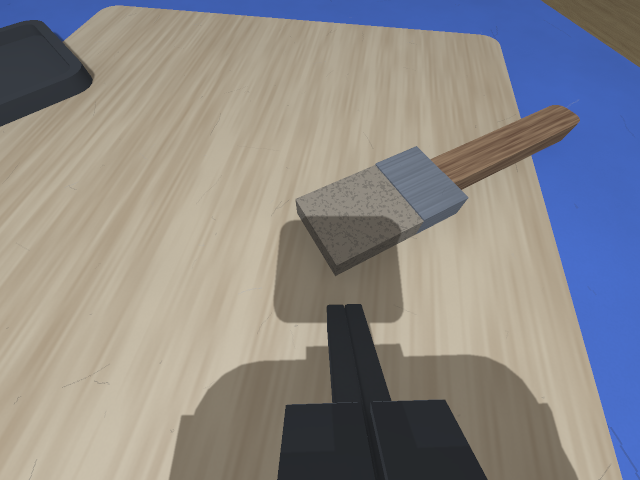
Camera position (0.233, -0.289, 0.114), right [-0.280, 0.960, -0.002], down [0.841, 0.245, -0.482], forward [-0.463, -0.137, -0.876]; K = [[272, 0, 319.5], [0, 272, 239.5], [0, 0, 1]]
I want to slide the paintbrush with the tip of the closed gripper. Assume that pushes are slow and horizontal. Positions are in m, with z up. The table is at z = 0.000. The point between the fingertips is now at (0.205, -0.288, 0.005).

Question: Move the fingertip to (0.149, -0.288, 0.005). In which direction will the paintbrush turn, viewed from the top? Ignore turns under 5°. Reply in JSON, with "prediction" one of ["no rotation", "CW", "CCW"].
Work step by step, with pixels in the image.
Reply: The push goes from (343, 315) to (371, 205).
In the image, it goes mostly up.
The center of mass is at (435, 179).
The push's line passes left of the center of mass.
Pushing up, left of the center of mass, turns it clockwise.
Answer: {"prediction": "CW"}
